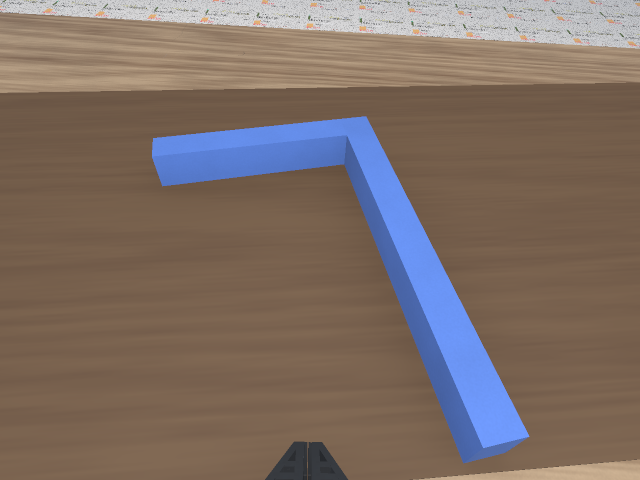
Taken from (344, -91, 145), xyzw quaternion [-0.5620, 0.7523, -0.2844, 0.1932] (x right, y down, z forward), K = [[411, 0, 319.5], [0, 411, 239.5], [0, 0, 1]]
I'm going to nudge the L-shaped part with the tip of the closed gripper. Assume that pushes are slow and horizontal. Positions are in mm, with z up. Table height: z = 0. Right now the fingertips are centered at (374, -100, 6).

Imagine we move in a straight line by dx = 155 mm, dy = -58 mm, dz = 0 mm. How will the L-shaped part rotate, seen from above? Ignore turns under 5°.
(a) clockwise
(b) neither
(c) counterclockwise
b

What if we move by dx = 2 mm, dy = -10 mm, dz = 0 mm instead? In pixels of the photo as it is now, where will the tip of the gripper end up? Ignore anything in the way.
(334, 436)

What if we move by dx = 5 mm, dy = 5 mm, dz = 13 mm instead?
(285, 431)

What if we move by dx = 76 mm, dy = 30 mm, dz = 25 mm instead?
(169, 239)

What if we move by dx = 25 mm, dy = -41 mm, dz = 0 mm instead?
(395, 346)
